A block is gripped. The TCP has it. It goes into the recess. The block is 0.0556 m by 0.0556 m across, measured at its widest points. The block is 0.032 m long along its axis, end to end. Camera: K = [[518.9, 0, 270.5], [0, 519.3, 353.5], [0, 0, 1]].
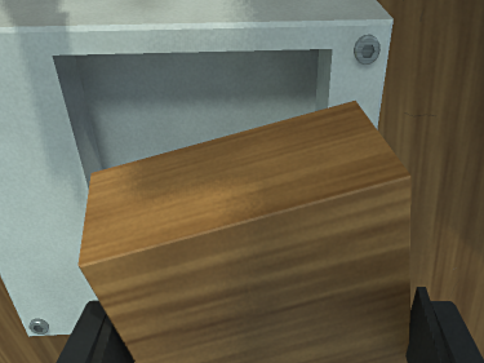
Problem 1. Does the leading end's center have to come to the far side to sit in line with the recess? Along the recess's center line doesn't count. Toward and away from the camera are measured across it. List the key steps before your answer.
Leading end at [252, 246], recess at [206, 182]
Gap along the axis ≈ 22.8 mm
Pushed straight in, it lands at [247, 198]
Its miss has a component of 17.1 px to the far side
Scale that way ≈ 3.44 px/mm
Offset = 17.1 / 3.44 = 5.0 mm
So: no
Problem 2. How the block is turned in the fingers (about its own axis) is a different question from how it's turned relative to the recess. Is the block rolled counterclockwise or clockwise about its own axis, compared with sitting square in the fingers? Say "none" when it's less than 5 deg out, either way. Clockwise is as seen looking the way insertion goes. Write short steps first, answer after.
Across its leading end, its midline runs from [142, 276] to [363, 216]
Square in the fingers, that would run from [135, 258] to [362, 235]
So it's rolled about 11° counterclockwise
So: counterclockwise
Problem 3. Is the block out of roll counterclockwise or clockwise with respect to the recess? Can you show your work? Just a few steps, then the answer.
Across its leading end, its midline runs from [142, 276] to [363, 216]
Matched to the recess, that would run from [135, 257] to [362, 235]
So it's rolled about 11° counterclockwise
So: counterclockwise
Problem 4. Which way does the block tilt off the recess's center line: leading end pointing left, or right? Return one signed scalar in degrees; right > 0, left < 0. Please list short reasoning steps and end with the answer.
Leading end at [252, 246]
30 mm back along its center line: [273, 331]
If it were straight, that would be at [260, 331]
The difference has a component of 13.4 px right
At about 4.92 px/mm, that's 13.4 / 4.92 = 2.7 mm
Its rear end leans asin(2.7 / 30) = 5° that way, so its leading end points left
So: -5
